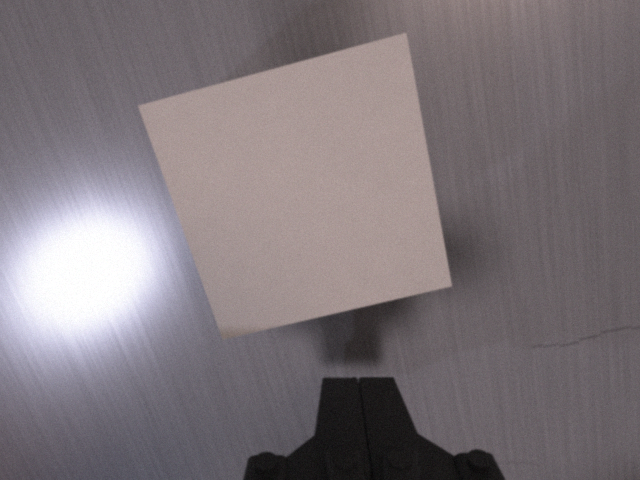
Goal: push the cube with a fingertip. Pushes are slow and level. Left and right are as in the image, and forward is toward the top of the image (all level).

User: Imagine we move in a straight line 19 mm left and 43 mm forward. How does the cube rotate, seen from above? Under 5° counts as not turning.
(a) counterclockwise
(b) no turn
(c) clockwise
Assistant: c
